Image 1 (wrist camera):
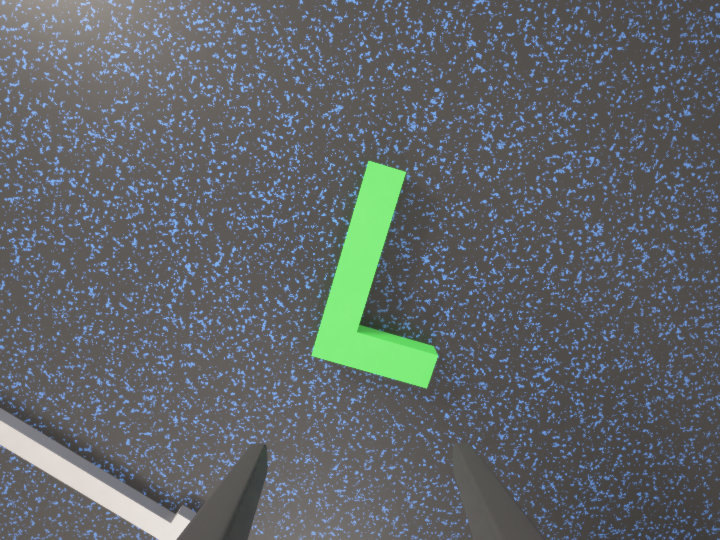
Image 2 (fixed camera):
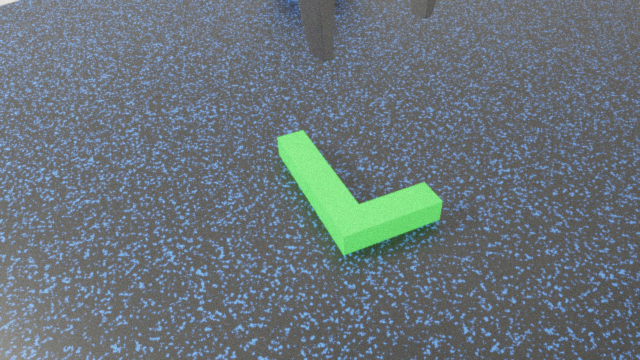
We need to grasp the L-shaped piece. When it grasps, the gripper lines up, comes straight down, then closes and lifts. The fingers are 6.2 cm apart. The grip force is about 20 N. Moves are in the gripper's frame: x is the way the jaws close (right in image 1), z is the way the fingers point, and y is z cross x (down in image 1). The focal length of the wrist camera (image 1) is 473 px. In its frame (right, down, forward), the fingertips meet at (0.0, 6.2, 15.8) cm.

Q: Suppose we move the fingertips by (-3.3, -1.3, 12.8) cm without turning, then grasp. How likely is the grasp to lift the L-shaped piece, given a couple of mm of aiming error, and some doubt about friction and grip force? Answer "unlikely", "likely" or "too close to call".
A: unlikely

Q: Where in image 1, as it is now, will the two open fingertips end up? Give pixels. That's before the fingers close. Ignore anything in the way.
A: (251, 315) and (355, 315)
